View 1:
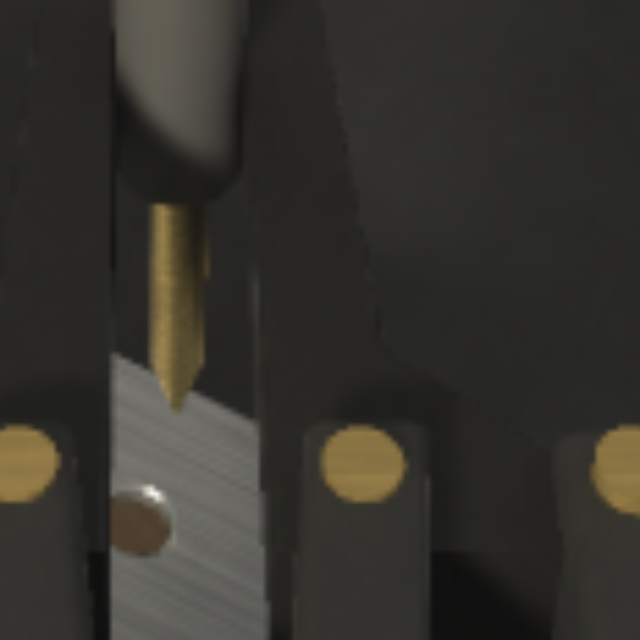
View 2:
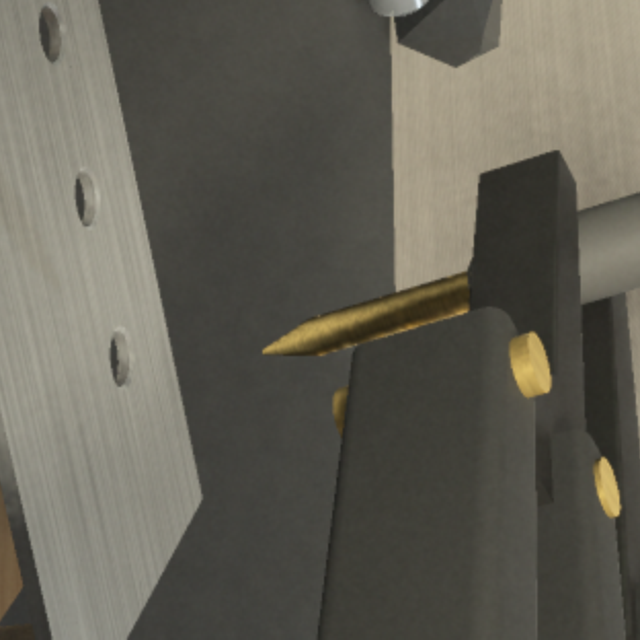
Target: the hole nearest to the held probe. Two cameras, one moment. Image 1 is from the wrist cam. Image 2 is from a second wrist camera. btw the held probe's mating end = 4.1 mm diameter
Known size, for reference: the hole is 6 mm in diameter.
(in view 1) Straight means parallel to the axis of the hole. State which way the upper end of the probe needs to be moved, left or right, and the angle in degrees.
Right, 11 degrees
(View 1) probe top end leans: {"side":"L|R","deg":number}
{"side":"L","deg":11}
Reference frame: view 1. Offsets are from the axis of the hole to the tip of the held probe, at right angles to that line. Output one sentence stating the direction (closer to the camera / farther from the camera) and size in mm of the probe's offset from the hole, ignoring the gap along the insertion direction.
The probe is 2.0 mm closer to the camera.
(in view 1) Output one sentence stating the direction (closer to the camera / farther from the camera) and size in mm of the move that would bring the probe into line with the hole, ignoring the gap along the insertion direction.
Move it 2.0 mm farther from the camera.
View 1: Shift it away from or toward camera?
Away
